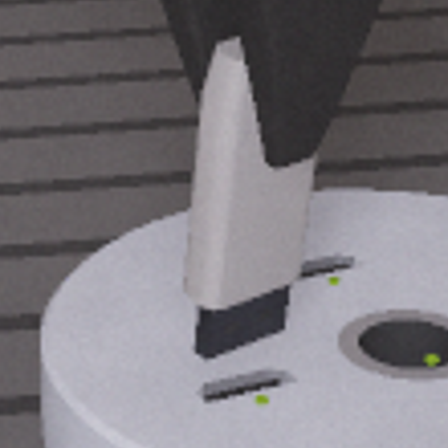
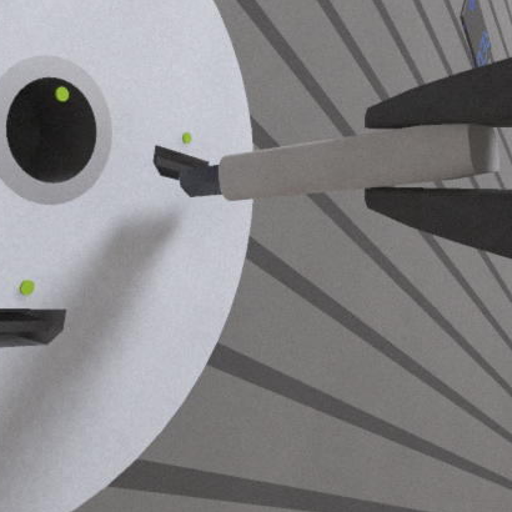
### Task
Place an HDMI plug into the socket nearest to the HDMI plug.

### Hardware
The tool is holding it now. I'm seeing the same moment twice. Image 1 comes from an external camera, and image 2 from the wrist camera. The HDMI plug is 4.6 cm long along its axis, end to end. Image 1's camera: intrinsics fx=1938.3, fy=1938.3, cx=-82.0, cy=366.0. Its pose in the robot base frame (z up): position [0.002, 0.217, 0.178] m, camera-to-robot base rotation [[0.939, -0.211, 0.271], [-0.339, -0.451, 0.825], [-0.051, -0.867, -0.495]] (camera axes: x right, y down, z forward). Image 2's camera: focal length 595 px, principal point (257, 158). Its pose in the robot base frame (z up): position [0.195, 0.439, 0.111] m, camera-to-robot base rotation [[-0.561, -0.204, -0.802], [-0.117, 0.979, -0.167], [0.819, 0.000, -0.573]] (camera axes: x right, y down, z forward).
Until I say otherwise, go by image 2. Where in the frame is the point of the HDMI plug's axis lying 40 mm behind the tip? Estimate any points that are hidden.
(440, 153)

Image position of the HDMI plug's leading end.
(206, 182)

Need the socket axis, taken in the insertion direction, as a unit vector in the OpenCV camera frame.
[-0.82, 0.00, 0.57]

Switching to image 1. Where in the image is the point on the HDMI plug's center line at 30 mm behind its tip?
(257, 150)

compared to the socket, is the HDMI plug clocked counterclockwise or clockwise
counterclockwise

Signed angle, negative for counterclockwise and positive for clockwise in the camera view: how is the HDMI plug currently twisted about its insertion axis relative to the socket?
-12°

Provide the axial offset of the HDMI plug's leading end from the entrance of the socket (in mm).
5.9 mm

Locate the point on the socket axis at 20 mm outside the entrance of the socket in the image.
(248, 255)

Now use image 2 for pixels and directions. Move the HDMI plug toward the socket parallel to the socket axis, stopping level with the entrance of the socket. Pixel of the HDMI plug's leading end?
(180, 181)

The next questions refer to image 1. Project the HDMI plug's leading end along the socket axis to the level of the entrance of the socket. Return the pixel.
(233, 375)

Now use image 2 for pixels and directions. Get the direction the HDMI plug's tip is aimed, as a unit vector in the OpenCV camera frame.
[-0.82, 0.12, 0.56]

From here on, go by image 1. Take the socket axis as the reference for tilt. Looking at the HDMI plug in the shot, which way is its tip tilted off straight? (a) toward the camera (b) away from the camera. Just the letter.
b

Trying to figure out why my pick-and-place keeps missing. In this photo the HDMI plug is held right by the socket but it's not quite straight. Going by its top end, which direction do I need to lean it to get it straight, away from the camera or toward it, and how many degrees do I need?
Away from the camera, 6°

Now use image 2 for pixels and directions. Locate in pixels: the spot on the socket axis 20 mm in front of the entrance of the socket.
(277, 168)

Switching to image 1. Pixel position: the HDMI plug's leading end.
(235, 339)

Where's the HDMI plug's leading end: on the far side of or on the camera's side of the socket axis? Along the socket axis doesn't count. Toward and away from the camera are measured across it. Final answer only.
Far side

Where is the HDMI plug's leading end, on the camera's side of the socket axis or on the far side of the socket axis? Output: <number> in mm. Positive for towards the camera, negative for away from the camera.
-2.2

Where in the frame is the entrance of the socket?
(244, 383)

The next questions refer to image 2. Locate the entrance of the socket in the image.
(181, 167)

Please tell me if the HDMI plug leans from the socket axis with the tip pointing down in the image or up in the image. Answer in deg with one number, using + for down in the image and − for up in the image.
7

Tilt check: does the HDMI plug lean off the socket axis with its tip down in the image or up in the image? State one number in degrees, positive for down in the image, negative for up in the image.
7
